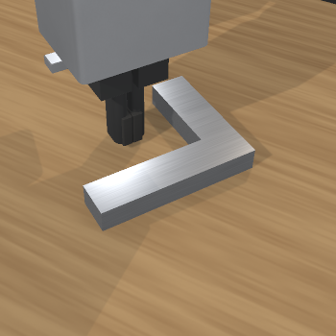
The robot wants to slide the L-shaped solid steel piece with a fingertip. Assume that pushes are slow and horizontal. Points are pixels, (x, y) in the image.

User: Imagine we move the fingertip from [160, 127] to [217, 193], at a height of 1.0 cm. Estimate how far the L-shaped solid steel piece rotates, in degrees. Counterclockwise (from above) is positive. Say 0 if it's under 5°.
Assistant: 0
